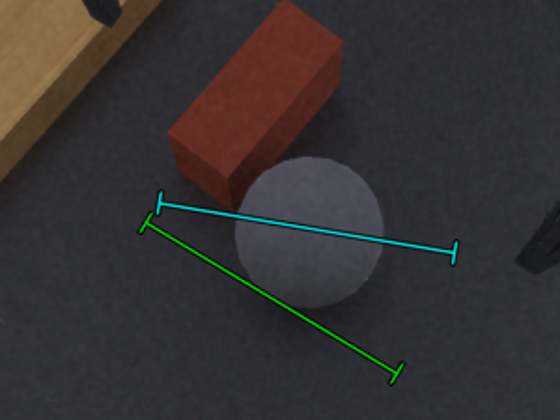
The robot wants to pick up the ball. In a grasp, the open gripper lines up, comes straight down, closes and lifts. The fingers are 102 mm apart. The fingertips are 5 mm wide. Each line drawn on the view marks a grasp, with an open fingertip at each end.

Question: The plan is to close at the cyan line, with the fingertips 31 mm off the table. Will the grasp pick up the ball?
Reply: Yes
